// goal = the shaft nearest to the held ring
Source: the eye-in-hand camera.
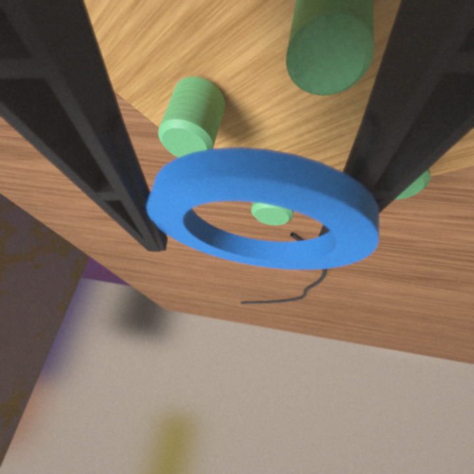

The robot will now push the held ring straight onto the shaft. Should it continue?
No. Swing the held ring's tail end 4.9 degrees closer to the camera, pivoting on its leading end. Move the held ring 10.5 mm right and 7.8 mm closer to the camera. Then push it straight on.
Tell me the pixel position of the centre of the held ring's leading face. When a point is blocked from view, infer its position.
(260, 214)
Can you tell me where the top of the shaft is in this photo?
(327, 64)
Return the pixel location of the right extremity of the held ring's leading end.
(372, 228)
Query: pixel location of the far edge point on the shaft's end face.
(321, 94)
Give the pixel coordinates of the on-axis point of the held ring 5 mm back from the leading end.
(257, 235)
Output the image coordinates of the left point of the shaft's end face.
(292, 63)
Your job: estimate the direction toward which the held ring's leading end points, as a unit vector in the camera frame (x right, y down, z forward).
[0.18, -0.92, 0.34]
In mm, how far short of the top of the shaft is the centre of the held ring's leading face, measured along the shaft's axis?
40.1 mm
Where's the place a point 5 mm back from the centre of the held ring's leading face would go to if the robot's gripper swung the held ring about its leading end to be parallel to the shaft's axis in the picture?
(257, 235)
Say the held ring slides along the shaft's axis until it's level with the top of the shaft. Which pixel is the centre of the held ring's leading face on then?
(282, 90)
